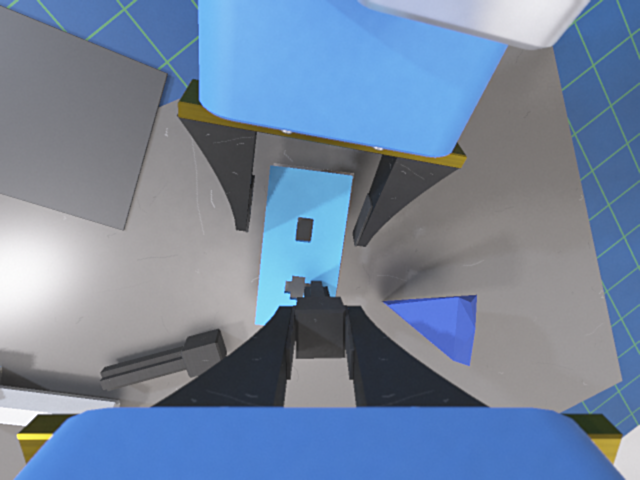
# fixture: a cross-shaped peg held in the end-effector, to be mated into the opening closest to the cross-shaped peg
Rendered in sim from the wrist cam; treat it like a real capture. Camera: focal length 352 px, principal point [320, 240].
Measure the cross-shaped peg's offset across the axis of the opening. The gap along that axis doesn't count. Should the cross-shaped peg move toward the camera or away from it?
toward
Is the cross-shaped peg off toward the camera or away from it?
away
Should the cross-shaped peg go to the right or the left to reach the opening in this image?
The left
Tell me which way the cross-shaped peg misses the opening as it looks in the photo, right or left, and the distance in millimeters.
Right, 9.6 millimeters
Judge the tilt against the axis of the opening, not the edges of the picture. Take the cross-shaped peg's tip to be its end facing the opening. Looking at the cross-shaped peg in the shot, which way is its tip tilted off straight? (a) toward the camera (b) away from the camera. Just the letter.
b
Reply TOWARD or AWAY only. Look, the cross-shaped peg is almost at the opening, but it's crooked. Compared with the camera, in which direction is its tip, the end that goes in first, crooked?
AWAY
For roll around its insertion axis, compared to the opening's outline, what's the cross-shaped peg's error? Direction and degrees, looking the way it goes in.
Counterclockwise 7°
